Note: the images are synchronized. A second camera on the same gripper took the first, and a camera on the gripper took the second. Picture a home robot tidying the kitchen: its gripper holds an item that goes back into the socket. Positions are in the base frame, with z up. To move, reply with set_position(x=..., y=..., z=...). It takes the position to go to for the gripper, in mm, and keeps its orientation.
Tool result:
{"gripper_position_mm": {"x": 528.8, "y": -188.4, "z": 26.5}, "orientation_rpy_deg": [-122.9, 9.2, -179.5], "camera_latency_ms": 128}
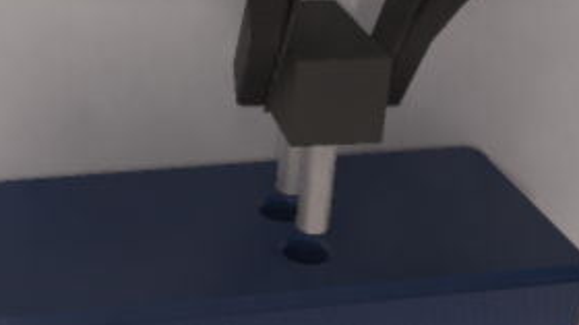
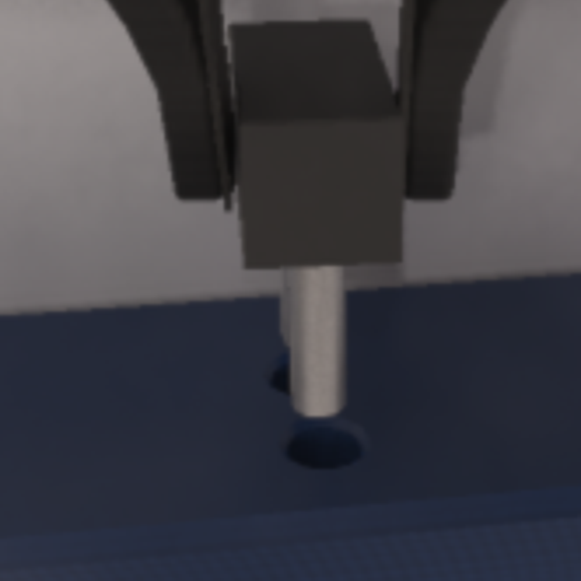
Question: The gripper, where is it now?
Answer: {"x": 528.8, "y": -188.4, "z": 26.5}
